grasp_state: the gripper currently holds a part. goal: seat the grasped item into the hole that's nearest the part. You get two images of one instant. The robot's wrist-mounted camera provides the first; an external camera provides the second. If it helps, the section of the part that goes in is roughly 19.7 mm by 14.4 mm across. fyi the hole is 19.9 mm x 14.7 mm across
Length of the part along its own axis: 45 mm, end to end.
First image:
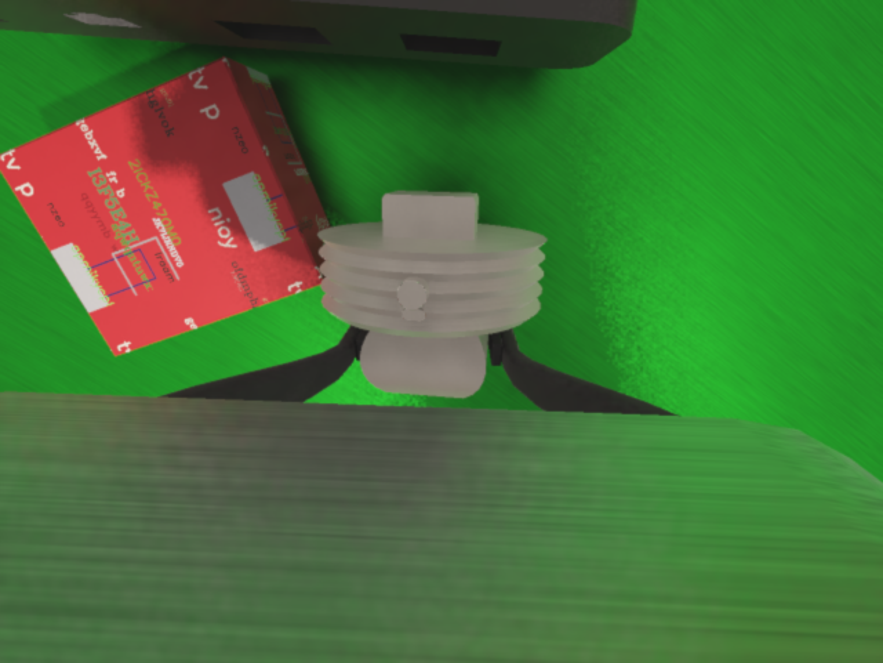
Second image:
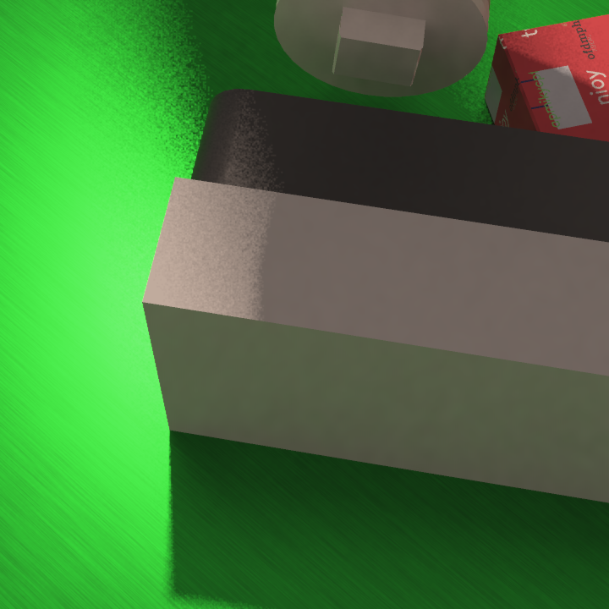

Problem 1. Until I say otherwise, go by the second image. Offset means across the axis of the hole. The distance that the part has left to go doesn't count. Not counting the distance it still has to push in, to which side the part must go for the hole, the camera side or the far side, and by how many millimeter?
To the far side, 3 mm.

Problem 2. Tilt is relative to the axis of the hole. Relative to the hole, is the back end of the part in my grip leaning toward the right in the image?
No

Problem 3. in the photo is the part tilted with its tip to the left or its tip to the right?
right

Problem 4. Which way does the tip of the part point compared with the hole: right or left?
Right

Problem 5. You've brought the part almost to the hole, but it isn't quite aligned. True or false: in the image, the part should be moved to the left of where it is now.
True

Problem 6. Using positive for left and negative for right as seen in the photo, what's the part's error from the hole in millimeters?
-2 mm

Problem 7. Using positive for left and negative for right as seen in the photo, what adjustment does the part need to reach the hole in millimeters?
+2 mm
